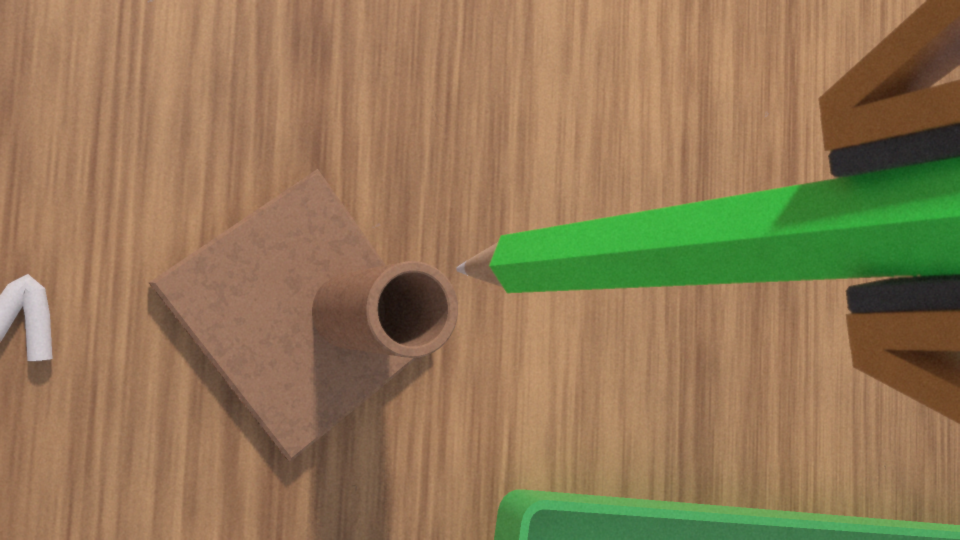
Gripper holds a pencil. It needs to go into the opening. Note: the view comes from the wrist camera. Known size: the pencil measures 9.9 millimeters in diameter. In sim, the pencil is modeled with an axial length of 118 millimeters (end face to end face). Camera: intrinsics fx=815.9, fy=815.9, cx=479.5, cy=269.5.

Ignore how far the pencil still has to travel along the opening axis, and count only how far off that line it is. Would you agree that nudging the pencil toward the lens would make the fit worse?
Yes
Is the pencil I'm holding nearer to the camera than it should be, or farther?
It's nearer than it should be.
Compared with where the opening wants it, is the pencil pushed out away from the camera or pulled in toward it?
Pulled in
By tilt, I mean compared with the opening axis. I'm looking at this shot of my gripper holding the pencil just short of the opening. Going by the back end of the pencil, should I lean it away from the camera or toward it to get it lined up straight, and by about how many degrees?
Toward the camera, 4°
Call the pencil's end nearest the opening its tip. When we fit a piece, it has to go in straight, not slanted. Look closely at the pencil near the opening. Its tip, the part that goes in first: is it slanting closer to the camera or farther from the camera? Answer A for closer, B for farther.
A
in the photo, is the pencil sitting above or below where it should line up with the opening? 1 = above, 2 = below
1
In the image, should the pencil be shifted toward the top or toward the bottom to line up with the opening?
Toward the bottom
